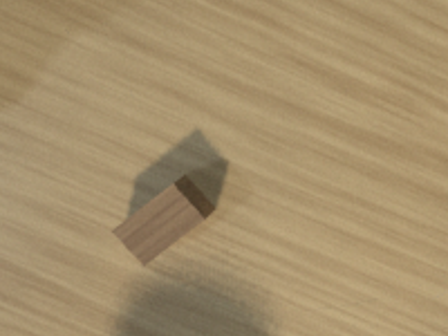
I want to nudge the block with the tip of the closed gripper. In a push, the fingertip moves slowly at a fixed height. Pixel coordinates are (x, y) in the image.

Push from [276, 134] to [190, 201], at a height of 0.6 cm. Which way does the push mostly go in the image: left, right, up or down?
left

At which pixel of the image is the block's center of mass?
[164, 219]

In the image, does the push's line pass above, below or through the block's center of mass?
Through it

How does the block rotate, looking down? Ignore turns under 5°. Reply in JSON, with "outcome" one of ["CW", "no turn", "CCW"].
{"outcome": "no turn"}
